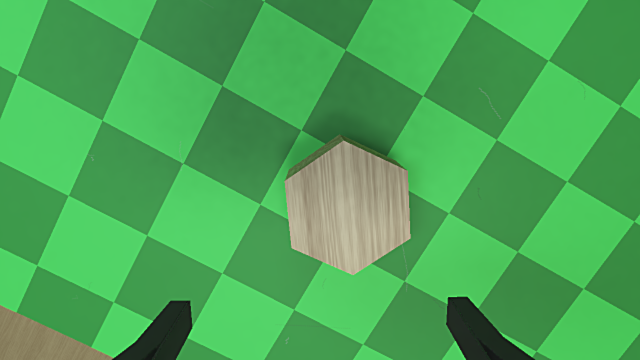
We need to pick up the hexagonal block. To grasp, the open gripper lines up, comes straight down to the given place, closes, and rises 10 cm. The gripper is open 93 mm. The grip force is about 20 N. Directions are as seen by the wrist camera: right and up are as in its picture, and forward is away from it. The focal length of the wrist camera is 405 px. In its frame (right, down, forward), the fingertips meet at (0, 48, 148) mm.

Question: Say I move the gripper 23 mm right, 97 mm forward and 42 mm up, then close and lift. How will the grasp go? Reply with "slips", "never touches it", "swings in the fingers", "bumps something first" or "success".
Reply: success

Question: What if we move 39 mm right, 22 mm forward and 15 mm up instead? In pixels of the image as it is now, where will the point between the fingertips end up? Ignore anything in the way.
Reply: (413, 258)

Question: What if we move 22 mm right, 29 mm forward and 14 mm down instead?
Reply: (369, 323)

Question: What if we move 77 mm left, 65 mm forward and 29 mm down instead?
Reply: (173, 326)

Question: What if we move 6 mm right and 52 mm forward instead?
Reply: (331, 277)

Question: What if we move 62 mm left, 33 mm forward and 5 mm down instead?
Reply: (179, 298)

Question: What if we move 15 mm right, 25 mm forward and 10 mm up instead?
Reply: (353, 269)
